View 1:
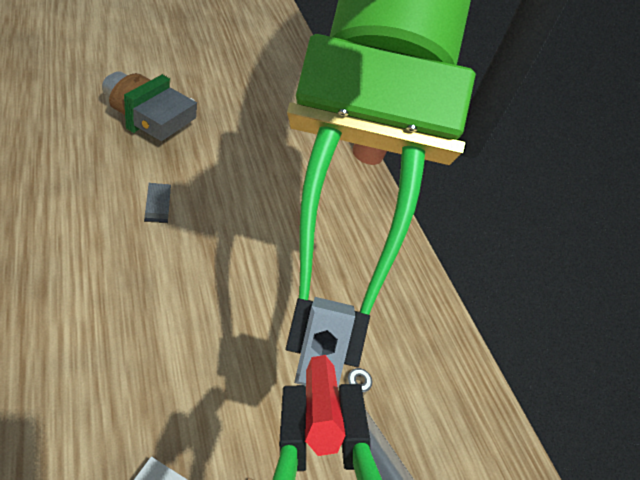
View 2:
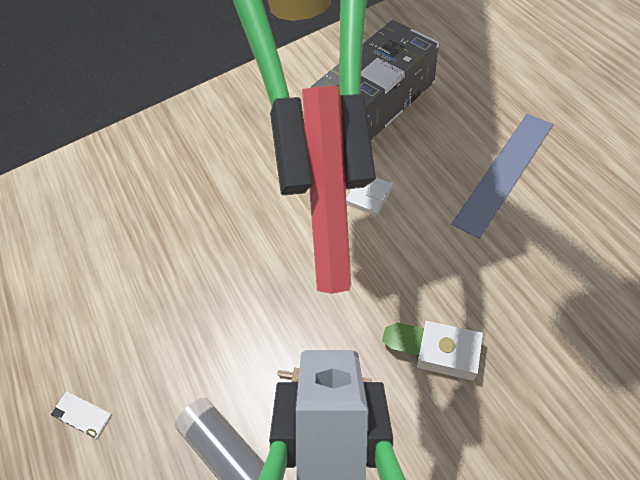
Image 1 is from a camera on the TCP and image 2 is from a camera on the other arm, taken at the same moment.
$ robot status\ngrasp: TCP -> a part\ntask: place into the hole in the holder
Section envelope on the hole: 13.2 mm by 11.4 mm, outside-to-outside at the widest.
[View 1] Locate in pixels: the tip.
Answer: (320, 367)

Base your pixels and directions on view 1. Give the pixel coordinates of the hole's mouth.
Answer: (324, 343)

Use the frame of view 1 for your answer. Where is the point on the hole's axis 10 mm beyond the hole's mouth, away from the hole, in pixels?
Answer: (323, 349)

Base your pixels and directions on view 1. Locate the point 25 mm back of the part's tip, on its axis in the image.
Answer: (322, 391)

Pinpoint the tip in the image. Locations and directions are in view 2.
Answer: (334, 287)

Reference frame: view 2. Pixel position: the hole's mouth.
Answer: (333, 378)

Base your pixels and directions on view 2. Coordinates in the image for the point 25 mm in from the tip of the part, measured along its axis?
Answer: (329, 208)

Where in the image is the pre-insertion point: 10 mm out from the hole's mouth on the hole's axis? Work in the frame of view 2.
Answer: (333, 349)

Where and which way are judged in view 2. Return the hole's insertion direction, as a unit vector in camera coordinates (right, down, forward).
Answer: [-0.01, 0.97, 0.23]

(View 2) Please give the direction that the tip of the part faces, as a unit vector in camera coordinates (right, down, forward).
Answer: [0.07, 0.97, 0.22]

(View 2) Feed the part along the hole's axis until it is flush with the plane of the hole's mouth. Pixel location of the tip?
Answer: (333, 374)

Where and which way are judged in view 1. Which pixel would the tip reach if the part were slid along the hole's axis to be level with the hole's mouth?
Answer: (323, 347)

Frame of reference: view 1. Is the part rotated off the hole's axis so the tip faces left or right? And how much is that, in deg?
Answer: 4° left

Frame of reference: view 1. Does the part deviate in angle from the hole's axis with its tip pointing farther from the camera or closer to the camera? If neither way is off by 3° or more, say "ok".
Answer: ok

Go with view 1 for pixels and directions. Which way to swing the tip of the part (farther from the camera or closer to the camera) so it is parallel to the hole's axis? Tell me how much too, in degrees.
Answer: 1° farther

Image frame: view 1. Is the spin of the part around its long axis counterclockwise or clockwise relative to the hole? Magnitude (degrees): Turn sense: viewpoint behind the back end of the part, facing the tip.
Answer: 9° clockwise

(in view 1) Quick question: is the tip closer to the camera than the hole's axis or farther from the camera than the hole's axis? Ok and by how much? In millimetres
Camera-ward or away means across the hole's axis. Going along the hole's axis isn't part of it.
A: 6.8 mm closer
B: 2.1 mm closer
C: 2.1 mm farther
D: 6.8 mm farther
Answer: C

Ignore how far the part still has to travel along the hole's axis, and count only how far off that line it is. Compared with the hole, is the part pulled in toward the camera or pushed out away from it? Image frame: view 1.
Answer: Pushed out
